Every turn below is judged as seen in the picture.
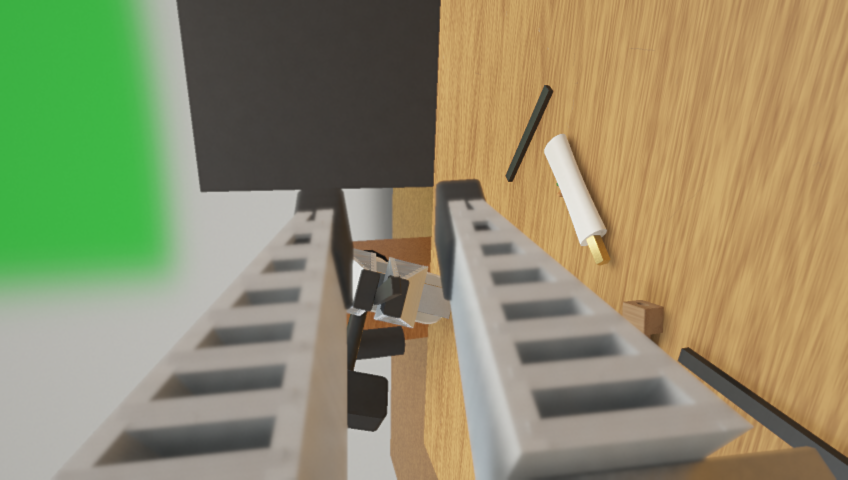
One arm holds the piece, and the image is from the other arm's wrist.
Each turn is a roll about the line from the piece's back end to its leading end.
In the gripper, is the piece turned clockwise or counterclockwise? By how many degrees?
counterclockwise, 19°

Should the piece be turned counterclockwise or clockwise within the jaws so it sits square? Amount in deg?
clockwise, 19°
